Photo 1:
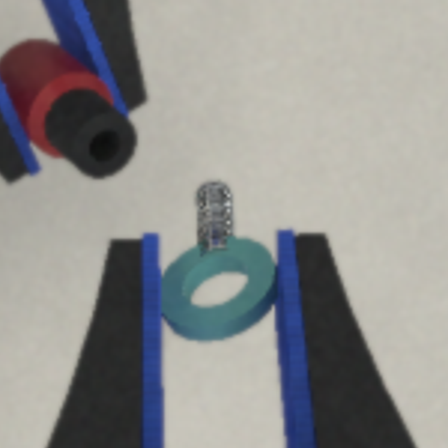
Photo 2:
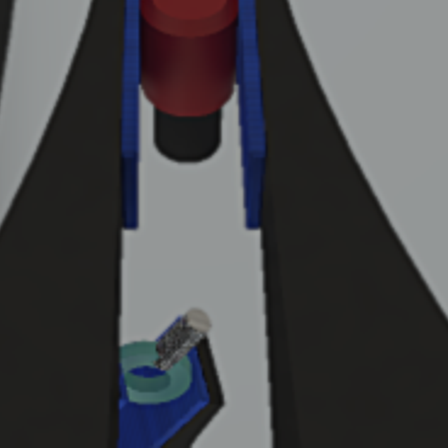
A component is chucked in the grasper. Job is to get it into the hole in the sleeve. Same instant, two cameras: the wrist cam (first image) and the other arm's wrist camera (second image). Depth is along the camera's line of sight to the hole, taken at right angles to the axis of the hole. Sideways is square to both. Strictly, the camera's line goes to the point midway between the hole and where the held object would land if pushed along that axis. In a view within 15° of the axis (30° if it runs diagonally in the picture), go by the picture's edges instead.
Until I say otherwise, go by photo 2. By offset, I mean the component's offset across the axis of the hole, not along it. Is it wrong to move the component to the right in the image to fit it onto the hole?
Yes
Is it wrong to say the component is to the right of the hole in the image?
No
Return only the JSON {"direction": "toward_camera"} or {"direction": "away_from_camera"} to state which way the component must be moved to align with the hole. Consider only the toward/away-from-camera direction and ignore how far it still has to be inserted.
{"direction": "away_from_camera"}
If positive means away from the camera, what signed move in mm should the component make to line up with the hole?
+6.3 mm
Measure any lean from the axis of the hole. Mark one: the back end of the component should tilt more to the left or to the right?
right
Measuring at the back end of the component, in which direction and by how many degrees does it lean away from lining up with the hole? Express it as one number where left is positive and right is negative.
+29°
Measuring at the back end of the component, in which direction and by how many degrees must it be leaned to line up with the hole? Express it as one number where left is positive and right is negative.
-29°
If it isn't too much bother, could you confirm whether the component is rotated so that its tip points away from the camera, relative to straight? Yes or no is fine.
No
